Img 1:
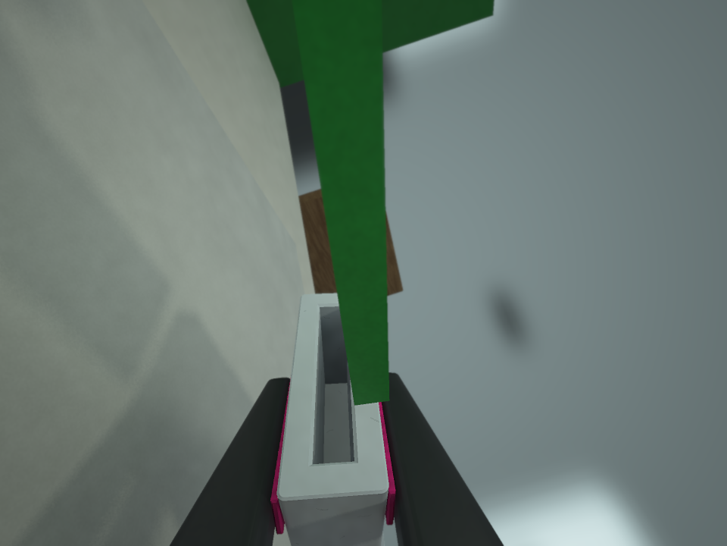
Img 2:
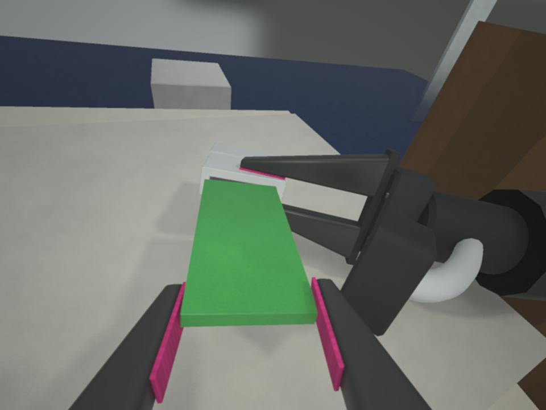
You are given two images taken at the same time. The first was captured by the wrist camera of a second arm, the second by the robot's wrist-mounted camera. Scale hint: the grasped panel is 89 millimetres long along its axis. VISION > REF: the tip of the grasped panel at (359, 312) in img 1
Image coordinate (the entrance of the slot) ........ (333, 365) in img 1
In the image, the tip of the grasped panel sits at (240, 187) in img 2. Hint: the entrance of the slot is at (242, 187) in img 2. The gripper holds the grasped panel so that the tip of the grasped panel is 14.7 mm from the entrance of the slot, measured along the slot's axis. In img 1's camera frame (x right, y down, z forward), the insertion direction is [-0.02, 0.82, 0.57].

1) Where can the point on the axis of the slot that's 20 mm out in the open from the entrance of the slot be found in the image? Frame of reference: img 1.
(329, 299)

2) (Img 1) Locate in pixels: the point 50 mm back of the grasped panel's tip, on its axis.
(331, 29)

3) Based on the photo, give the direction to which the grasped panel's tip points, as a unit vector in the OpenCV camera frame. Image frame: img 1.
[0.06, 0.76, 0.65]

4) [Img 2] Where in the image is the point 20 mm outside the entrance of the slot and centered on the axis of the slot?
(241, 200)

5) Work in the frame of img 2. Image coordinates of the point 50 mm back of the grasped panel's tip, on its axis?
(245, 239)

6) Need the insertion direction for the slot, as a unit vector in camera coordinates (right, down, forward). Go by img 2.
[-0.07, -0.43, 0.90]

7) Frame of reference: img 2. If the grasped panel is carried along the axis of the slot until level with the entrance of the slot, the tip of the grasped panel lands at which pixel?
(241, 178)

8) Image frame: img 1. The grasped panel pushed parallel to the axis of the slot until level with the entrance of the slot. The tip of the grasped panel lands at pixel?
(358, 358)

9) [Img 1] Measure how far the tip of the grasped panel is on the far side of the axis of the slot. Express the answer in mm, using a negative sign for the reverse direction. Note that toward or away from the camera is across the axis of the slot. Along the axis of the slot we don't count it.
1.9

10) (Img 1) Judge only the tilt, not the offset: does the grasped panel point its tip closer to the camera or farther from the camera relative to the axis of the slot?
Farther

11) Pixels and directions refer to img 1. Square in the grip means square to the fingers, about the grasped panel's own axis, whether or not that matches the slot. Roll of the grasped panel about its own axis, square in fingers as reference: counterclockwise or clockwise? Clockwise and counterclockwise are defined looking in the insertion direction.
Clockwise

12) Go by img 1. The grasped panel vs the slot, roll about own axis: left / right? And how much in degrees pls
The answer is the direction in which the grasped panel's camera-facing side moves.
Right, 2°

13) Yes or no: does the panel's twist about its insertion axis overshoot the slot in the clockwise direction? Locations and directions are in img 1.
No

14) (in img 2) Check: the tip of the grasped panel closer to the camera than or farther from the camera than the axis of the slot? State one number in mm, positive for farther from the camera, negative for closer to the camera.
-6.2

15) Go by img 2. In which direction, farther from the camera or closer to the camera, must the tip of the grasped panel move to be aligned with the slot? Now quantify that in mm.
Farther, 6.2 mm
